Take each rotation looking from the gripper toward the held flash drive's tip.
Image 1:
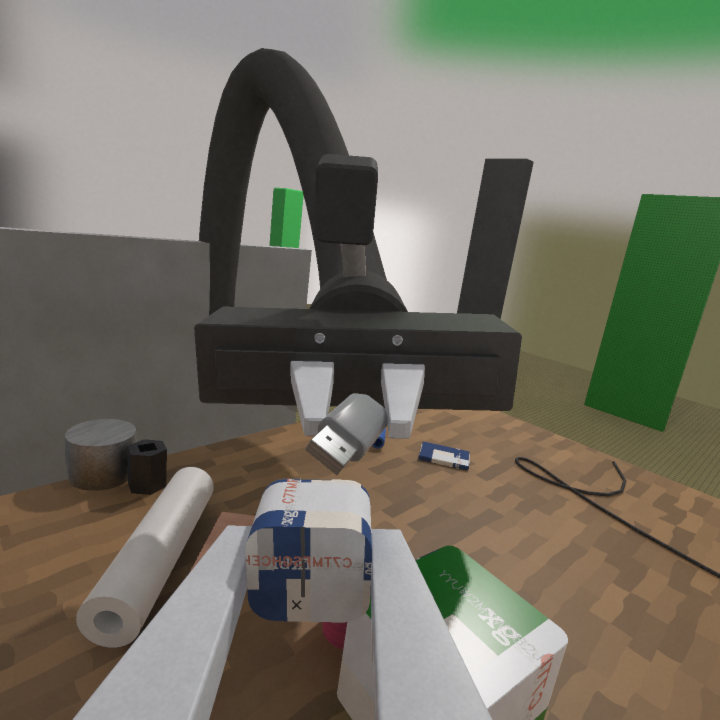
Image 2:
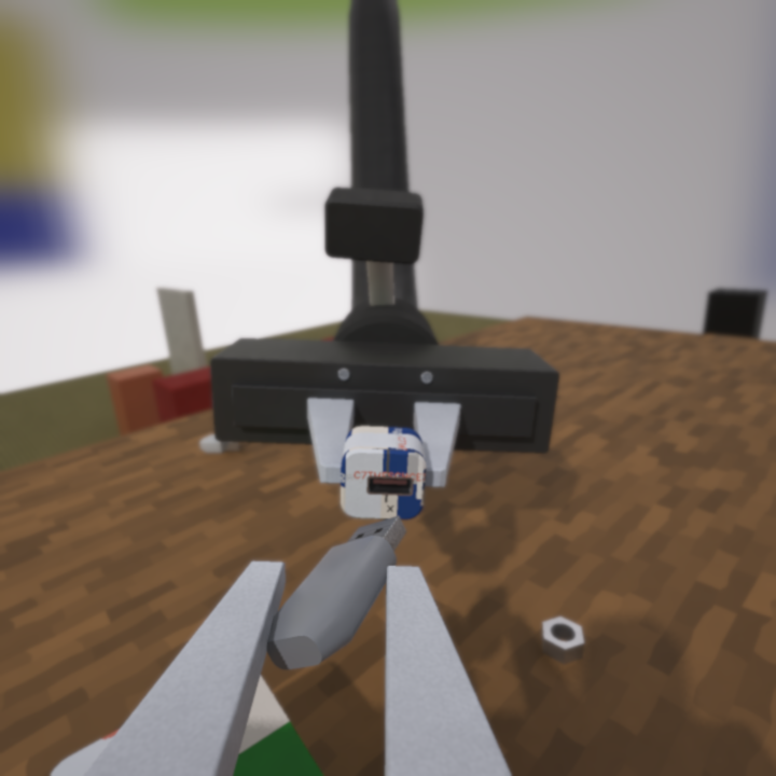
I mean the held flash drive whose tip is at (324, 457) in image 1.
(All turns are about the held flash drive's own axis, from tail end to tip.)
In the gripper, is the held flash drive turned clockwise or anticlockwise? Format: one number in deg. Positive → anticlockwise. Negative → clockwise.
30
